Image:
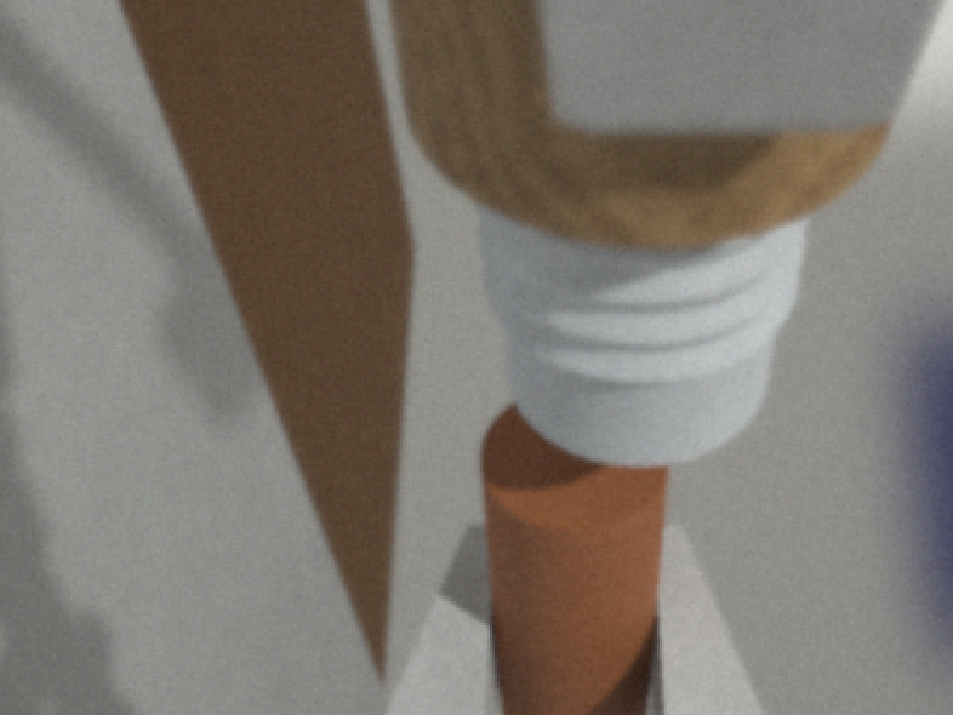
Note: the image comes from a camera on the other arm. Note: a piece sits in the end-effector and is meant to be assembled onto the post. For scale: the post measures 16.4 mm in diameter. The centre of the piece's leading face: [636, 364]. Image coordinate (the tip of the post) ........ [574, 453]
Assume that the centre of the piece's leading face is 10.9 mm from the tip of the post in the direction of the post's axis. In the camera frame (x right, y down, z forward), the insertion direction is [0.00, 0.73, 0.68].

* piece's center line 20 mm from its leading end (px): [643, 165]
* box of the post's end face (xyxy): [480, 385, 669, 530]
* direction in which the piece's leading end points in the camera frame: [0.02, 0.71, 0.71]
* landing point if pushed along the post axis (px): [631, 453]
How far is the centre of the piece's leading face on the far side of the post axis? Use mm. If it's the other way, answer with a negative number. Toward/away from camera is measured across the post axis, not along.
0.2
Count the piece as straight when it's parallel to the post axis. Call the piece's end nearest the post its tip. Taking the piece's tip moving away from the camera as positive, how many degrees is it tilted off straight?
2°
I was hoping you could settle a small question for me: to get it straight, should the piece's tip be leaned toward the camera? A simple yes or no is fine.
Yes
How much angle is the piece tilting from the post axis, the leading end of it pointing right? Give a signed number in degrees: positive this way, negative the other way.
1
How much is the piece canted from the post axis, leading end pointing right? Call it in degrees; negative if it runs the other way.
1
